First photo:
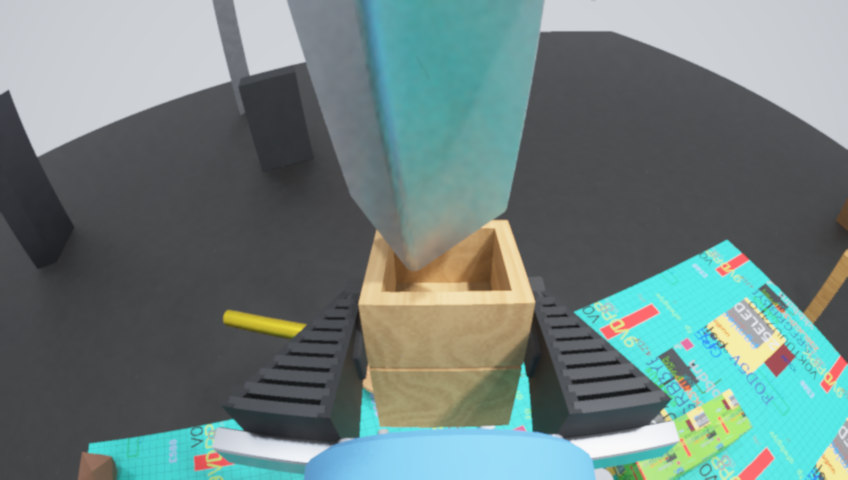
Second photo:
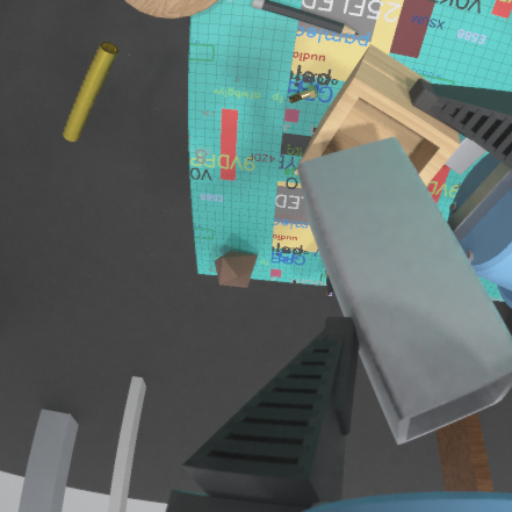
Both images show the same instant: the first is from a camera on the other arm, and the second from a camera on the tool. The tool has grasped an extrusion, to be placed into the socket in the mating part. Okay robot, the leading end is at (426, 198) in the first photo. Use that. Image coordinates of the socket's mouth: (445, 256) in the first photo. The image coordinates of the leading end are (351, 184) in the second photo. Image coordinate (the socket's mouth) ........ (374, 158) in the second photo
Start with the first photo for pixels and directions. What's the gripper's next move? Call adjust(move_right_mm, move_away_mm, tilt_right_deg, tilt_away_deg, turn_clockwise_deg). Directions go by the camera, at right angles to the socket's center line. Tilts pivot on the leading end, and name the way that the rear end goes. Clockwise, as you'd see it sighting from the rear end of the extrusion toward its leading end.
adjust(4.6, -3.9, 1, 31, 36)
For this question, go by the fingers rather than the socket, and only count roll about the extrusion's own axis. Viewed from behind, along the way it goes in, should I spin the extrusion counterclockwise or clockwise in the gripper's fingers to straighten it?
counterclockwise
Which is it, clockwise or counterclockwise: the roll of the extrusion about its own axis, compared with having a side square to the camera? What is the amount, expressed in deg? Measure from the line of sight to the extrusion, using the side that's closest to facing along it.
Counterclockwise, 32°
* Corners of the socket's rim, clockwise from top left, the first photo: (392, 228), (495, 227), (512, 290), (380, 292)
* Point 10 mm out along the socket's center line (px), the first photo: (445, 222)
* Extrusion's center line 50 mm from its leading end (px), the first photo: (411, 22)
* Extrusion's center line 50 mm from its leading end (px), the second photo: (417, 325)
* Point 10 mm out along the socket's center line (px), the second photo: (371, 172)
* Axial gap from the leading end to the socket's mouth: 14.8 mm
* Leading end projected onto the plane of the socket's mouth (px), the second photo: (356, 162)
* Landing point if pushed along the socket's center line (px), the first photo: (427, 248)
